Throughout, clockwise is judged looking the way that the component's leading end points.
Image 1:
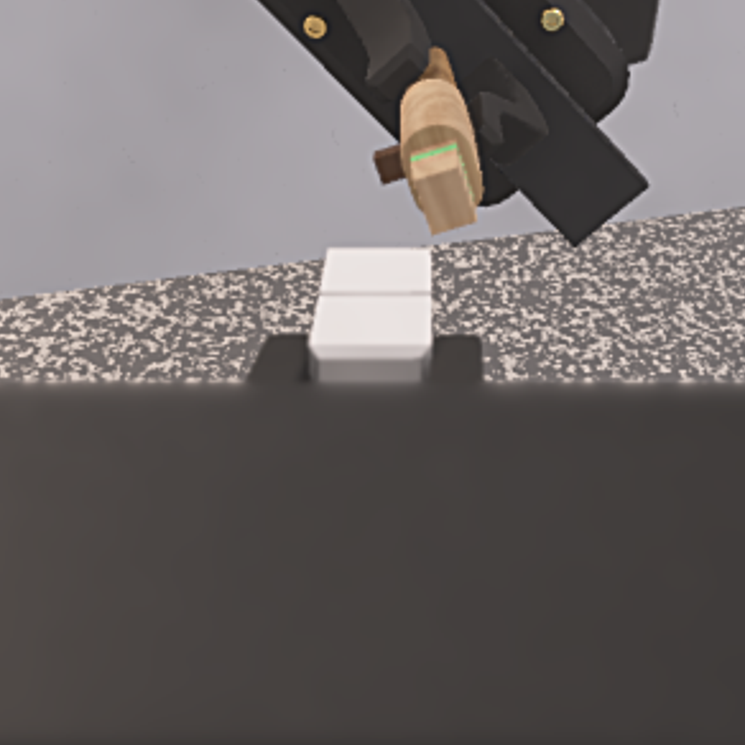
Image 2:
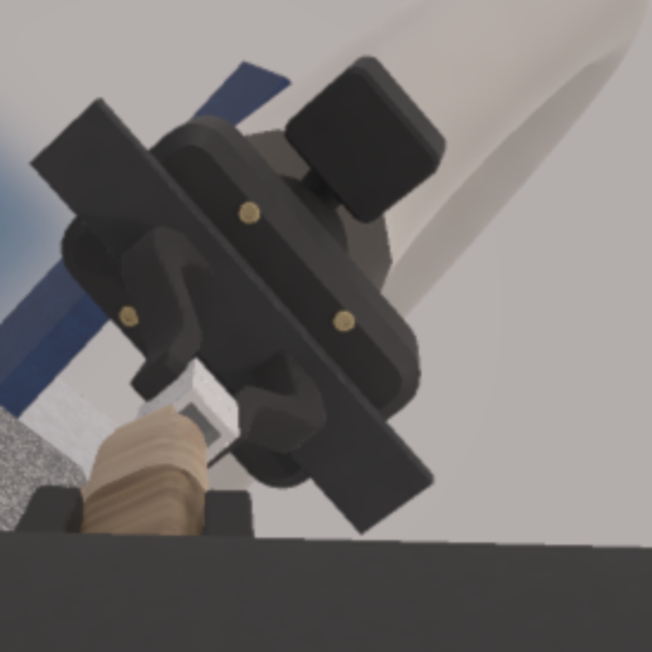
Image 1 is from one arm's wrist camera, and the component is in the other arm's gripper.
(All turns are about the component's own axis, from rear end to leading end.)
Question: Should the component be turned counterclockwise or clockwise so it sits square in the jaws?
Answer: clockwise
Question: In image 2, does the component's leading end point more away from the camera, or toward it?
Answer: away
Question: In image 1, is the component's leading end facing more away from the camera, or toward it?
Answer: toward
